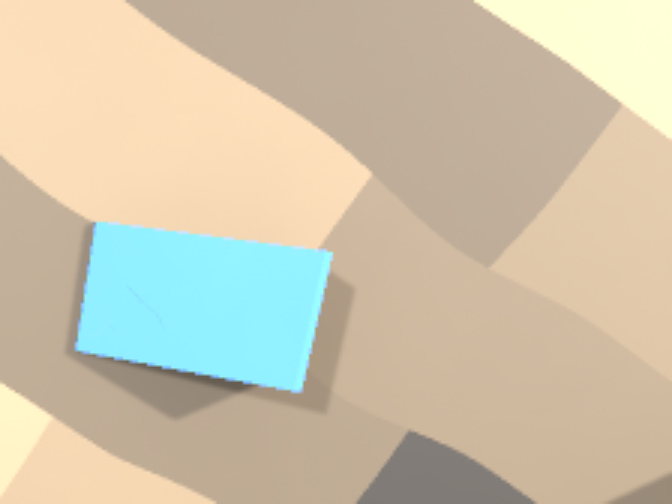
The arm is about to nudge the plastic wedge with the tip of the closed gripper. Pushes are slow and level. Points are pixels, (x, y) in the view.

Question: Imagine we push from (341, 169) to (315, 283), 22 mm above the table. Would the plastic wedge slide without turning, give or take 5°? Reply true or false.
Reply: false
